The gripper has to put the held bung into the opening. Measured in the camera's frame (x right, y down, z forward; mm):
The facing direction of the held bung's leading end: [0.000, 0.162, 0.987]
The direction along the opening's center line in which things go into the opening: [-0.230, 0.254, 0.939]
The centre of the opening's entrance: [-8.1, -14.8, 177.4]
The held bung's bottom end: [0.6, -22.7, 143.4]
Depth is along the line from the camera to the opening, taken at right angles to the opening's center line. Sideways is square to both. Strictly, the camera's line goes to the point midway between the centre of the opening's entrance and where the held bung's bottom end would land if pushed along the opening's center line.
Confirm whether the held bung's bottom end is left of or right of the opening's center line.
right
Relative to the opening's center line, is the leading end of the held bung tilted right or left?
right
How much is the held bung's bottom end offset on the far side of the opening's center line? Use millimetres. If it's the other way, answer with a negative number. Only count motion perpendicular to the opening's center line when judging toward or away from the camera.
-0.9
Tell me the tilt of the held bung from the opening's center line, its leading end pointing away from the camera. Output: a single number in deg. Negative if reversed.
11
